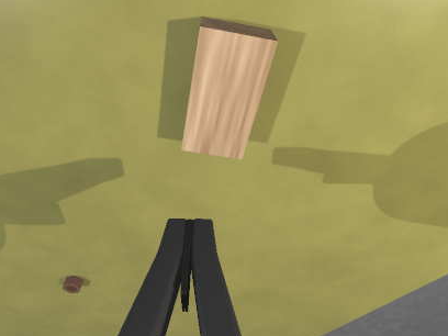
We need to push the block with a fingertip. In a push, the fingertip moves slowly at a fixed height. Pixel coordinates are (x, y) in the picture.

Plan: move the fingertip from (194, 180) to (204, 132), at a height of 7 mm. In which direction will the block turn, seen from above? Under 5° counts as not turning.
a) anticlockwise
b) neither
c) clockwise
b
